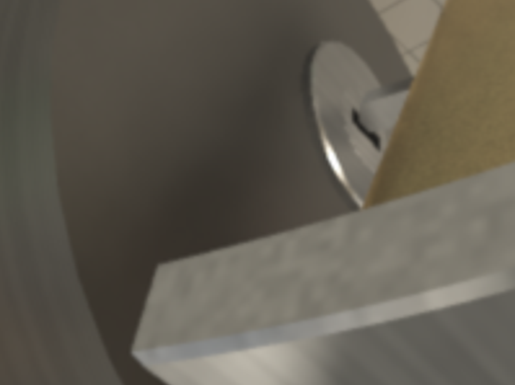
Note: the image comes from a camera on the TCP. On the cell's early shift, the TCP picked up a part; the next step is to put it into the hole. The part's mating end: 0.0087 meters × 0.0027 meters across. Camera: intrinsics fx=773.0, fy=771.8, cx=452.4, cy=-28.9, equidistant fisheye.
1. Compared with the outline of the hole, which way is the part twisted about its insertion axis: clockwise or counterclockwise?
It's twisted clockwise.
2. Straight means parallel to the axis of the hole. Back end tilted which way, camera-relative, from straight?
Toward the camera.
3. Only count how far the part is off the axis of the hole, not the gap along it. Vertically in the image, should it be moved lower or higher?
Lower
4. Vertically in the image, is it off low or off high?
High
